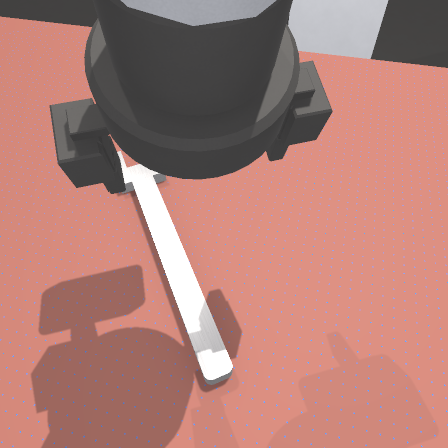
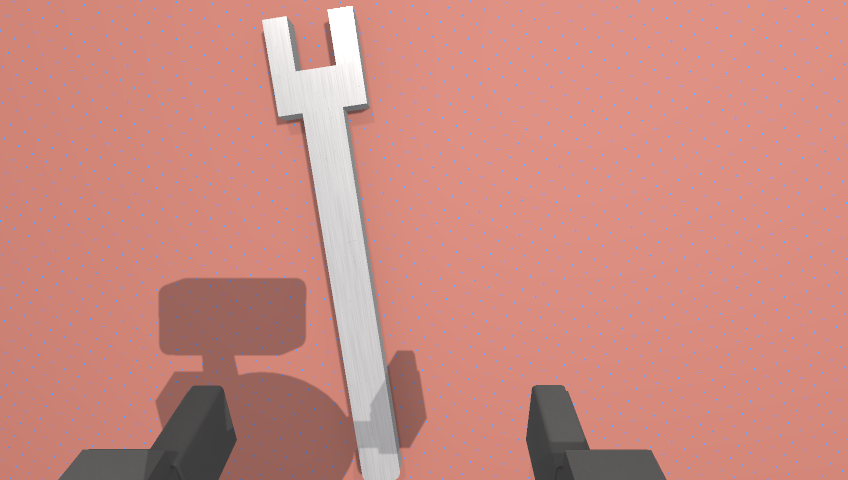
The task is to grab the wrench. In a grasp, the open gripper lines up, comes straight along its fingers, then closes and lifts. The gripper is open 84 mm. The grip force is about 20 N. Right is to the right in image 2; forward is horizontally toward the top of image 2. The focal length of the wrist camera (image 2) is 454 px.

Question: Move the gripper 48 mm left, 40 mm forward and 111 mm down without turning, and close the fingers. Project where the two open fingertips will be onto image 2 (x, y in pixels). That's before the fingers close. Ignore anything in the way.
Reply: (229, 237) and (390, 236)

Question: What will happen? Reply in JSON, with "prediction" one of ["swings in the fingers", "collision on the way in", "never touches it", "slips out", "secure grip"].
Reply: {"prediction": "secure grip"}

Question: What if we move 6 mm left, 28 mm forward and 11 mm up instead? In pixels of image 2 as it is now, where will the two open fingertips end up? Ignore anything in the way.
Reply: (184, 328) and (516, 327)
